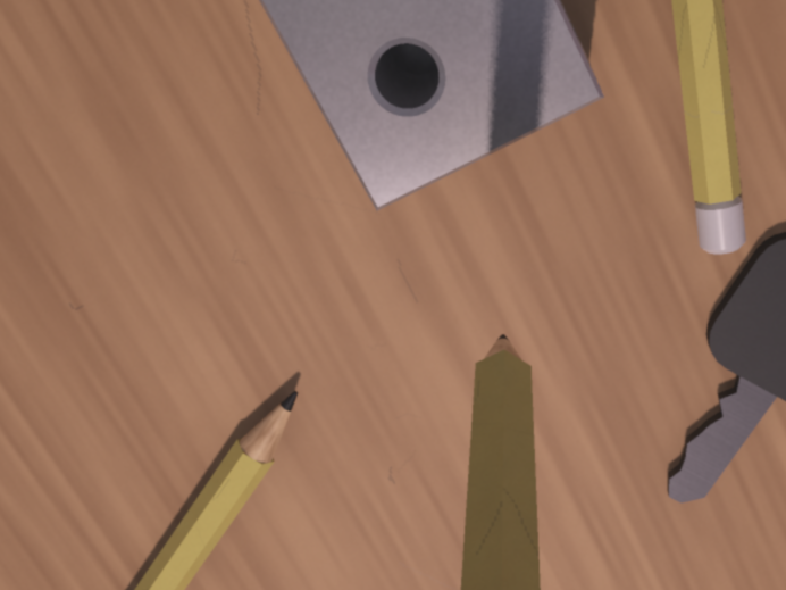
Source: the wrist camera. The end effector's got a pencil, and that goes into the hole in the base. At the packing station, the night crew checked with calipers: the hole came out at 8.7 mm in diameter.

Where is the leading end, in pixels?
(503, 337)
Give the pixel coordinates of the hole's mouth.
(406, 77)
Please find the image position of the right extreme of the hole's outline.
(438, 77)
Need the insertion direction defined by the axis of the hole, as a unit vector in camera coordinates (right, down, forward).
[0.00, -0.39, 0.92]
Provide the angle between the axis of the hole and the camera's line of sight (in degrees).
10.5°
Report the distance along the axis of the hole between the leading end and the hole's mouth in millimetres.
Hard to tell when looking along the axis: roughly 8 to 26 mm. A look from the side would settle it.
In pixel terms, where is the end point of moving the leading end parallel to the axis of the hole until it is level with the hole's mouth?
(502, 285)
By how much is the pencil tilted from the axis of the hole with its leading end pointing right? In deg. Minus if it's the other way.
0.5
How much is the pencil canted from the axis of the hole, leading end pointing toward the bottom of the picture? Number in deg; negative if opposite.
0.0
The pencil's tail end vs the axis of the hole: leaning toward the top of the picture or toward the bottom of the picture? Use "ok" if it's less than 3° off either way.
ok
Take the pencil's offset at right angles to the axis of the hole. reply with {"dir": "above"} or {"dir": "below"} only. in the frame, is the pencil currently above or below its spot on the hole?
{"dir": "below"}
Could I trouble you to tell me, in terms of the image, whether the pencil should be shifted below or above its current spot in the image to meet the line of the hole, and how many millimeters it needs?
Above, 29 mm
